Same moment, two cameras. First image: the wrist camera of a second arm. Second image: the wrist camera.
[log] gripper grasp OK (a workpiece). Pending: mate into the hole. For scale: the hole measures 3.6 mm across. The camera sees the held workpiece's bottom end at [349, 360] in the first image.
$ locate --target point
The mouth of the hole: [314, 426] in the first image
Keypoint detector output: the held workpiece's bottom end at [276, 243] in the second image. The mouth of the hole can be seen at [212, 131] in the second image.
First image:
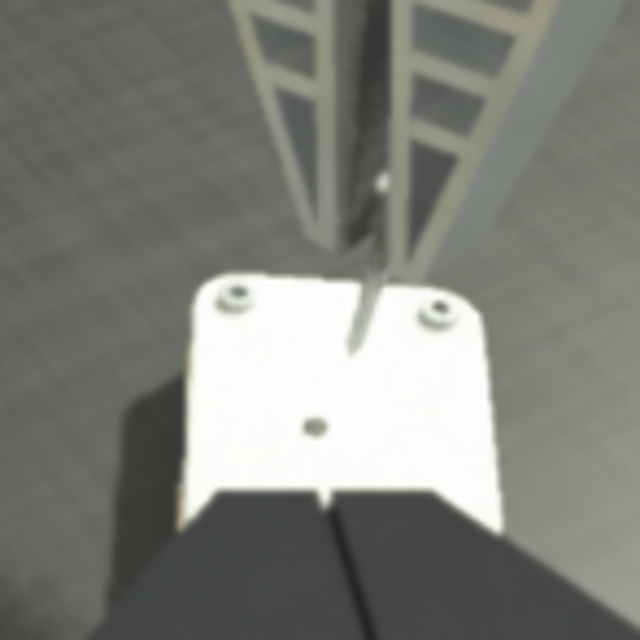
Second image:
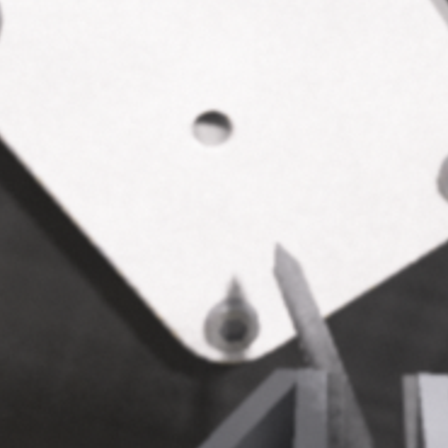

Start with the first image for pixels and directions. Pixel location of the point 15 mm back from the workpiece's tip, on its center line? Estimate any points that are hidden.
[373, 284]

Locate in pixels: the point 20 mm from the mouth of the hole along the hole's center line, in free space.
[332, 311]

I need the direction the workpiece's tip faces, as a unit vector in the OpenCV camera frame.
[-0.05, 0.62, 0.79]

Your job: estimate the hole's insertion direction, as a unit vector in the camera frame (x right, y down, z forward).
[-0.01, 0.74, 0.67]

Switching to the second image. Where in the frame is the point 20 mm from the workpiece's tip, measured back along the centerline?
[337, 397]

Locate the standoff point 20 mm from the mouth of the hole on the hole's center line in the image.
[229, 245]

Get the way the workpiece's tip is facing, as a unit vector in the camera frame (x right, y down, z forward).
[-0.21, -0.71, 0.67]

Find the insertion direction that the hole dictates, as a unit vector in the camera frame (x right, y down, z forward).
[-0.07, -0.65, 0.76]

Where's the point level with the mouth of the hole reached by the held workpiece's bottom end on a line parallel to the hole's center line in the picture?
[259, 151]

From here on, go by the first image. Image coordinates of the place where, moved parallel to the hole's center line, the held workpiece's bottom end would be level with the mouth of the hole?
[333, 453]

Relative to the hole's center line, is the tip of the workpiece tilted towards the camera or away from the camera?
Away

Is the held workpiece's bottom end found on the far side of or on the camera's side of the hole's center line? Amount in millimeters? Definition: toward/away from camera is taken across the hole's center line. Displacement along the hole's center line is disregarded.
Camera's side, 3.9 mm

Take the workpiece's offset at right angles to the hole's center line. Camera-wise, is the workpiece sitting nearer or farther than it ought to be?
nearer

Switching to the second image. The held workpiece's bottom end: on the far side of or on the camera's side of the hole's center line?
Far side

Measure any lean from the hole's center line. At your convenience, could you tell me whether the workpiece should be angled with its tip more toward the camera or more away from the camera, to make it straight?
Away

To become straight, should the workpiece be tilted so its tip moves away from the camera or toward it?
It should be tilted so its tip moves away from the camera.
